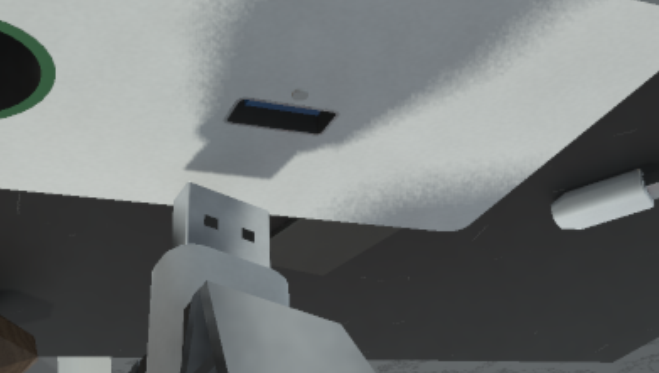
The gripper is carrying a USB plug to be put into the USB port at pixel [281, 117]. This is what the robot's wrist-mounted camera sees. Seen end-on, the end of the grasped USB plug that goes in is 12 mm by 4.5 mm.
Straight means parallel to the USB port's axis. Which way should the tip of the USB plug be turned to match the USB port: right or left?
Left

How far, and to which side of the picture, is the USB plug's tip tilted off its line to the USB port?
4° to the right

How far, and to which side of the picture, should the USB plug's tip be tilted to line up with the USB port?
4° to the left

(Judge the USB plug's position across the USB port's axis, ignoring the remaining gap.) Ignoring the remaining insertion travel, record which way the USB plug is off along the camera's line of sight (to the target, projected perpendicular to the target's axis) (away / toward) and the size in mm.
Away, 13.5 mm

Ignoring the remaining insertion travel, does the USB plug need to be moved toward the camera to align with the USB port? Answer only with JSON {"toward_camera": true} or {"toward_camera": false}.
{"toward_camera": true}

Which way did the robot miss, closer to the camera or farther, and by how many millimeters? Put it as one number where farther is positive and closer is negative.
+13.5 mm

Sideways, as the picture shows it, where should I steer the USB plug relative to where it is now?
Further right

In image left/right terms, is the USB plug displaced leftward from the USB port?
Yes

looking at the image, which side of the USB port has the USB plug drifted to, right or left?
left

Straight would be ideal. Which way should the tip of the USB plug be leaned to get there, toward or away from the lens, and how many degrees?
Toward the lens, 15°

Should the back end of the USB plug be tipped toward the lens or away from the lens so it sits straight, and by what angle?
Away from the lens, 15°

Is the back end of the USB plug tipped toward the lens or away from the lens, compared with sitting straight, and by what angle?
Toward the lens, 15°

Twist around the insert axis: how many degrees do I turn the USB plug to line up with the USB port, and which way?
8°, counterclockwise

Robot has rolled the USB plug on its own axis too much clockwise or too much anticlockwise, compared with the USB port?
clockwise

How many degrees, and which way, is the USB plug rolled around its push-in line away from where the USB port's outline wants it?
8° clockwise.
